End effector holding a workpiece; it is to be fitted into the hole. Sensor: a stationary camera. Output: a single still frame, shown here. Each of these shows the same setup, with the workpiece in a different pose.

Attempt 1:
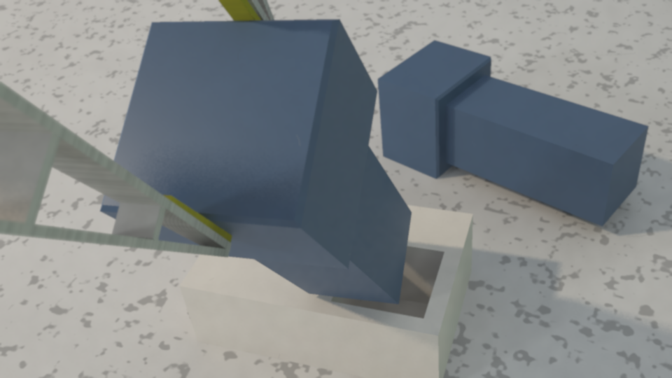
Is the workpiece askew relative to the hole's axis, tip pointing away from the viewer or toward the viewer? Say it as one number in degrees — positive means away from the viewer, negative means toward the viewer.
30
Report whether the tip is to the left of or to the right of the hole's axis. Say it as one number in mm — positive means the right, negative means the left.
-8
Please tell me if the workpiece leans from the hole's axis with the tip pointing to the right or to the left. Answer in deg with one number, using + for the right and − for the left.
13
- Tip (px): [360, 253]
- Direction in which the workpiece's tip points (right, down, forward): [0.29, 0.33, 0.90]

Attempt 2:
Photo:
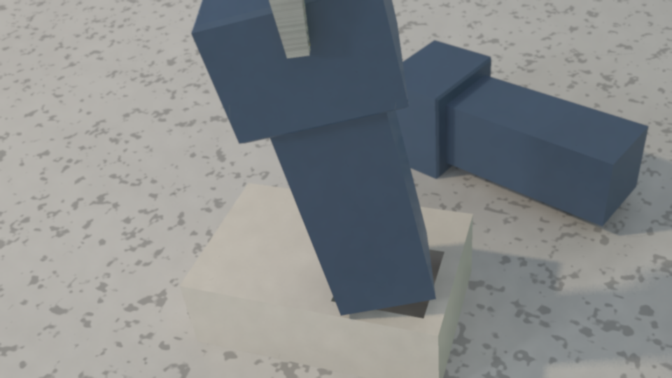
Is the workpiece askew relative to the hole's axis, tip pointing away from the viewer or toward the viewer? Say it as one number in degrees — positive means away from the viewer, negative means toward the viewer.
1
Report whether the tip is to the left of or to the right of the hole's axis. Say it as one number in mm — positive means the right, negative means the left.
-1
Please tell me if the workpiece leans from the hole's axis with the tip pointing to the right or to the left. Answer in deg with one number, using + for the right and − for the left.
9
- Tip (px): [385, 272]
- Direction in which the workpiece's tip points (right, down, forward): [0.26, 0.74, 0.62]

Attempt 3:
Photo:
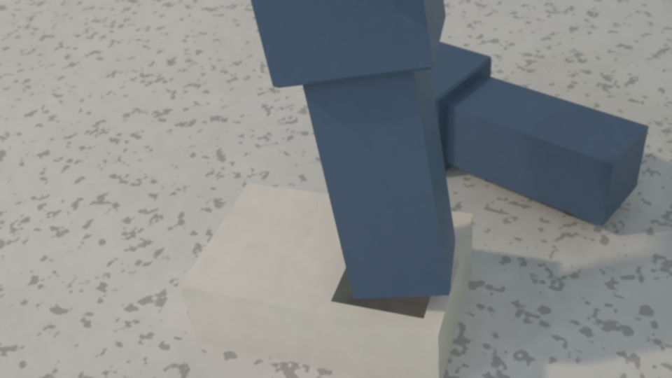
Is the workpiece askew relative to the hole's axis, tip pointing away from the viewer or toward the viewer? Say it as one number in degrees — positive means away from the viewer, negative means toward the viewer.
-10
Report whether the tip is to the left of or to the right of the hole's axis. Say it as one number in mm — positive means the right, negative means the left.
6
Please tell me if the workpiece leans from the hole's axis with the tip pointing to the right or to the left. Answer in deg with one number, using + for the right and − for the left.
6
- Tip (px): [406, 268]
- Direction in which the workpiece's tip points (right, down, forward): [0.20, 0.87, 0.46]

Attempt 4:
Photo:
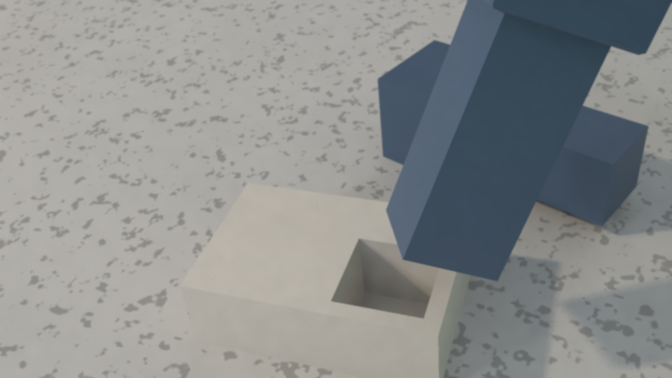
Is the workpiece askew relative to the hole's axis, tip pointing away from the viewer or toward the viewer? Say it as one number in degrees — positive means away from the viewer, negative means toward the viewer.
-16
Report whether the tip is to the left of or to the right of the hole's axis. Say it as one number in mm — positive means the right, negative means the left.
16
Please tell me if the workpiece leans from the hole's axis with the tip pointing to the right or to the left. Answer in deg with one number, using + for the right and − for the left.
-22
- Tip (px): [439, 244]
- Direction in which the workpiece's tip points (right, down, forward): [-0.31, 0.87, 0.40]

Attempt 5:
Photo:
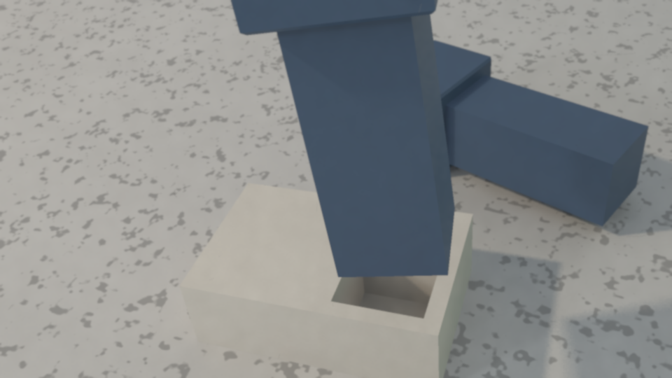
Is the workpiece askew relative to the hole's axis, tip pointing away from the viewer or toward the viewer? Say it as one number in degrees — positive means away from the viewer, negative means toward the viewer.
-5
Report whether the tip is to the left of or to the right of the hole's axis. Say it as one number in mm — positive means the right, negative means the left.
4
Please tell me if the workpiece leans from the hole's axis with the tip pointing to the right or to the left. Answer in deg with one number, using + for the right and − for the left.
6
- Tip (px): [398, 241]
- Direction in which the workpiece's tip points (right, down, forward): [0.19, 0.82, 0.54]

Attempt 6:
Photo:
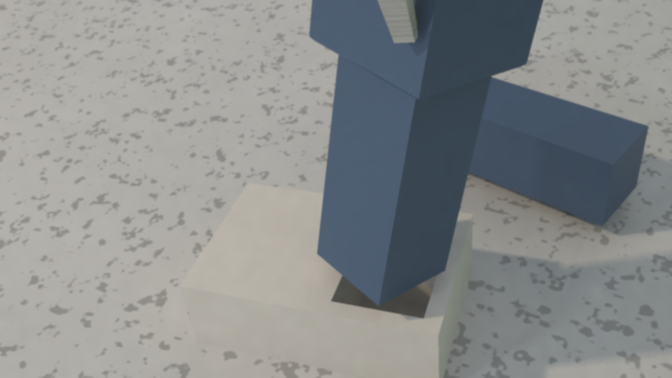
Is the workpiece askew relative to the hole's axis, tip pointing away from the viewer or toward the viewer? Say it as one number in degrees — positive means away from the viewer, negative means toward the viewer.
-5
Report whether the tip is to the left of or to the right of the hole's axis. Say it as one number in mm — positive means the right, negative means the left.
-2
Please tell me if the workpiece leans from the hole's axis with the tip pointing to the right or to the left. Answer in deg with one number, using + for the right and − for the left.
-11
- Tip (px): [380, 262]
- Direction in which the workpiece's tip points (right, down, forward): [-0.10, 0.83, 0.55]

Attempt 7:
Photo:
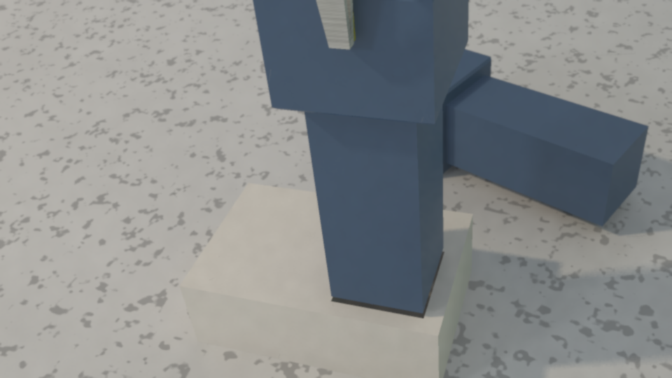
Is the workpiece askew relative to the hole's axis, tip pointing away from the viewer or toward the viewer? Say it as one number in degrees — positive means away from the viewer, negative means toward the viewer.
0
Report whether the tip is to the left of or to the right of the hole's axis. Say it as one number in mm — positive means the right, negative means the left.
0
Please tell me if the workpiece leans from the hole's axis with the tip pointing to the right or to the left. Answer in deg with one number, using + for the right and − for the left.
0
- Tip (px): [388, 271]
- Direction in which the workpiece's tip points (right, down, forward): [0.10, 0.78, 0.62]
